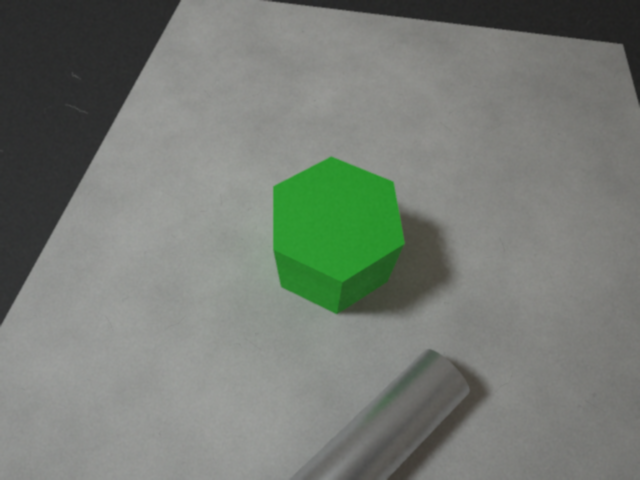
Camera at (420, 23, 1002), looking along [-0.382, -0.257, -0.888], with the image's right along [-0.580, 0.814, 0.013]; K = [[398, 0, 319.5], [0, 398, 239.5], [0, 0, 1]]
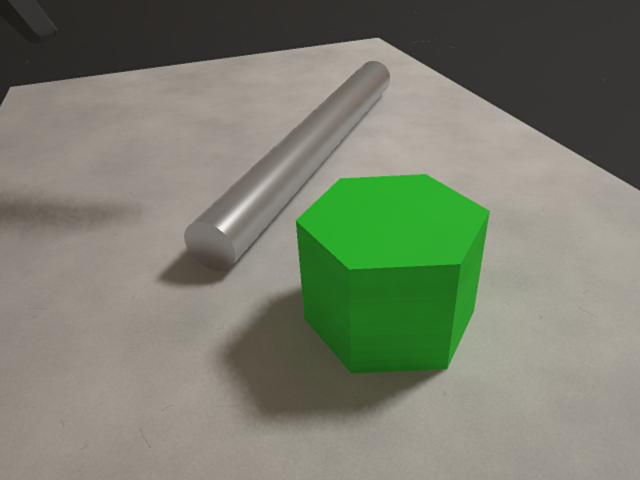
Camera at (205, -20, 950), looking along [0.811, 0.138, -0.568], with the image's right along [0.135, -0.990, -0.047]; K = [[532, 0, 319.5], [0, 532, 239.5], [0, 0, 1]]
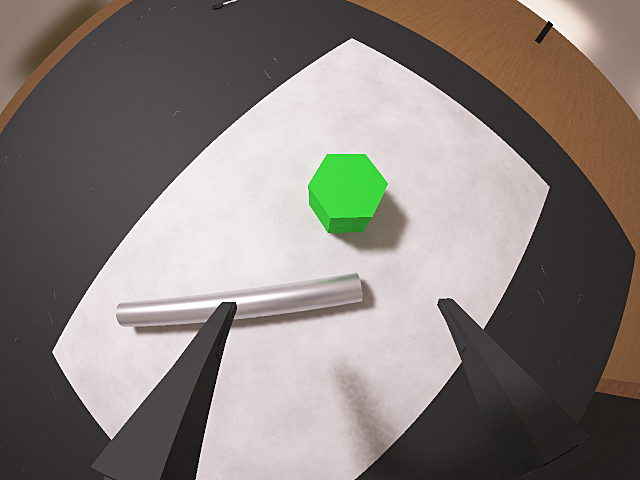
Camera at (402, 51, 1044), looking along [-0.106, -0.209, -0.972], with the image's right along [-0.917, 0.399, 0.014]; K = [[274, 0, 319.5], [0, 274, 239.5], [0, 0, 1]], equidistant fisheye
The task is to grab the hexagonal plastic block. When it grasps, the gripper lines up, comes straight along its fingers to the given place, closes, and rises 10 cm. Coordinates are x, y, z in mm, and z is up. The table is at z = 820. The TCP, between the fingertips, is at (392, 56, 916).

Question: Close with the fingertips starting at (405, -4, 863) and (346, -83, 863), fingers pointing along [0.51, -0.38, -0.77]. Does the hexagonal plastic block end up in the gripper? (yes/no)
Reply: no
